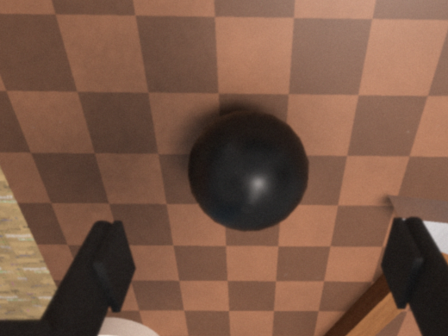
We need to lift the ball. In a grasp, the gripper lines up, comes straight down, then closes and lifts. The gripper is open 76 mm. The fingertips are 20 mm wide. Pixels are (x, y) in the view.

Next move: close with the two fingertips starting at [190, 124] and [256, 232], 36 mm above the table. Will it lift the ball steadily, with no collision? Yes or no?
Yes
